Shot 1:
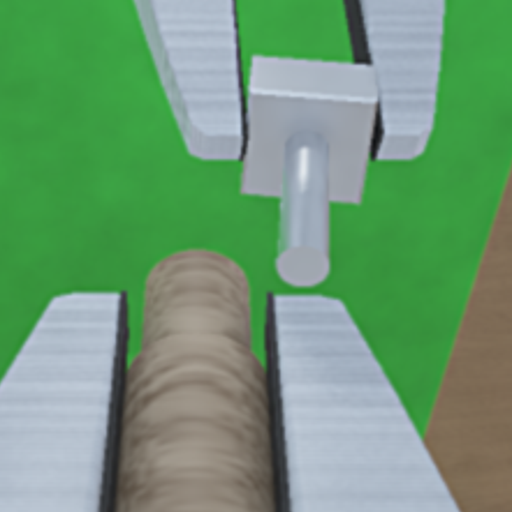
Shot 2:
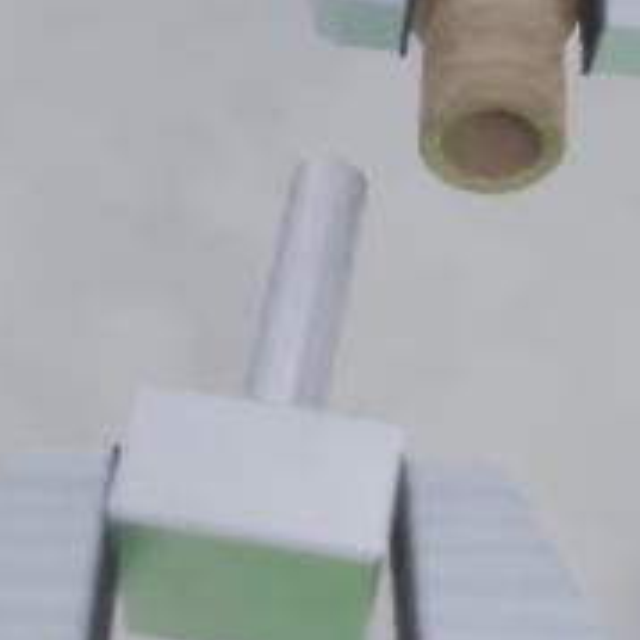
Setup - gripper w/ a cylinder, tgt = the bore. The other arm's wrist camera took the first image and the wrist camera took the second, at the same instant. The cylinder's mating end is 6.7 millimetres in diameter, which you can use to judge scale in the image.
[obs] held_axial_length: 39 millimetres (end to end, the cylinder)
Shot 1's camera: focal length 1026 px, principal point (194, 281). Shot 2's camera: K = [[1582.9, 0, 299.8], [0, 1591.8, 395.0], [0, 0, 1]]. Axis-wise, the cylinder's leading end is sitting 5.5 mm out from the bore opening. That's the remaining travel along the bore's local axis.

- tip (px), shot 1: (303, 266)
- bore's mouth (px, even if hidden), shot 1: (197, 289)
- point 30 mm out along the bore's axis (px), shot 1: (198, 159)
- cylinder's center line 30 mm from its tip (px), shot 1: (306, 143)
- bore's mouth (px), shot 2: (491, 148)
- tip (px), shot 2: (330, 185)
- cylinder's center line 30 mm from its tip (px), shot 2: (266, 488)
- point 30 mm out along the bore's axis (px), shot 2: (487, 445)
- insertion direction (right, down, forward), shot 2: [0.08, -0.83, 0.55]
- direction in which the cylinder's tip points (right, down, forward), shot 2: [0.17, -0.81, 0.56]
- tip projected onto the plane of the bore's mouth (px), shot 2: (334, 136)
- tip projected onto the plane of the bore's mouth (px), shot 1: (306, 293)
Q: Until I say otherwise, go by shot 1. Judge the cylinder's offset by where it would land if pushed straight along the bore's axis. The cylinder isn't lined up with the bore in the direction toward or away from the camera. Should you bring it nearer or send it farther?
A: Nearer
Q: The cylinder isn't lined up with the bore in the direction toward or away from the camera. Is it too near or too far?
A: Too far
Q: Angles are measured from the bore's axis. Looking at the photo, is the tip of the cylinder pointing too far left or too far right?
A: It's pointing too far left.
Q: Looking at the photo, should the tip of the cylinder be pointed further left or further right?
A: It should be pointed further right.
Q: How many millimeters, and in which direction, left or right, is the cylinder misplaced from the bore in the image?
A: 13.5 mm, right
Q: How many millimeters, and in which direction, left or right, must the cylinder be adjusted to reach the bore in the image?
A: 13.5 mm, left
